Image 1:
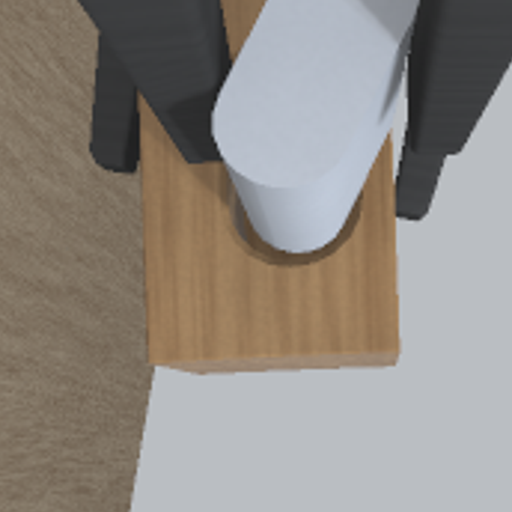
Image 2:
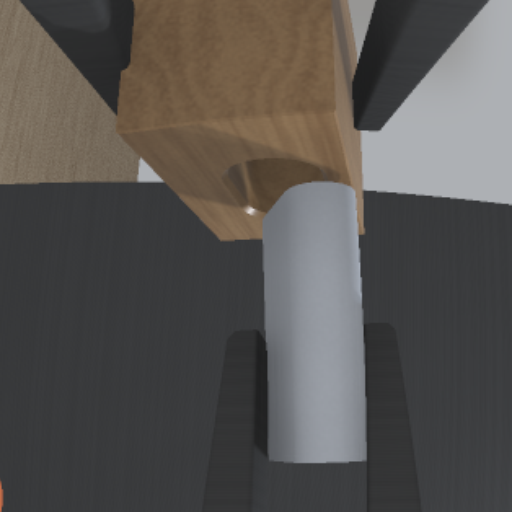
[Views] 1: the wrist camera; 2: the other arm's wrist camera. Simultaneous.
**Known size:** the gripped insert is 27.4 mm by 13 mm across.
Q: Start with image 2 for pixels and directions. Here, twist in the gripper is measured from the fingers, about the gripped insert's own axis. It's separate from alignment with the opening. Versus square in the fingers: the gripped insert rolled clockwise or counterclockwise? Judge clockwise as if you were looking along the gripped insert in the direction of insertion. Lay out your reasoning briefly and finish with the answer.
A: Across its leading end, its midline runs from [273, 205] to [338, 210]
Square in the fingers, that would run from [272, 211] to [340, 205]
So it's rolled about 27° clockwise
Final answer: clockwise

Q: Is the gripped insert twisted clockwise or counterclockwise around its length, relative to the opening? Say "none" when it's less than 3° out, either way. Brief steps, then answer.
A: Across its leading end, its midline runs from [273, 205] to [338, 210]
Matched to the opening, that would run from [272, 211] to [340, 205]
So it's rolled about 27° clockwise
Final answer: clockwise

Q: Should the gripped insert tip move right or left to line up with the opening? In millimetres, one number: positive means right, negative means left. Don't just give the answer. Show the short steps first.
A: Leading end at [306, 208], opening at [282, 193]
Gap along the axis ≈ 2.5 mm
Pushed straight in, it lands at [306, 196]
Its miss has a component of 24.5 px right
Scale that way ≈ 5.3 px/mm
Offset = 24.5 / 5.3 = 4.6 mm
Final answer: -4.6

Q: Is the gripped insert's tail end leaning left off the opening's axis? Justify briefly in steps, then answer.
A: Leading end at [306, 208]
30 mm back along its center line: [312, 365]
If it were straight, that would be at [306, 365]
The difference has a component of 6.2 px right
At about 5.52 px/mm, that's 6.2 / 5.52 = 1.1 mm
Its tail end leans asin(1.1 / 30) = 2° that way, so its leading end points left
Final answer: no
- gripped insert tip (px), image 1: [321, 155]
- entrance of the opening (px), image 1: [288, 145]
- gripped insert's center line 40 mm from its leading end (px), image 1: [317, 74]
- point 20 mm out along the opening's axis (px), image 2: [281, 296]
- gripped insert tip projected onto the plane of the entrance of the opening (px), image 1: [322, 159]
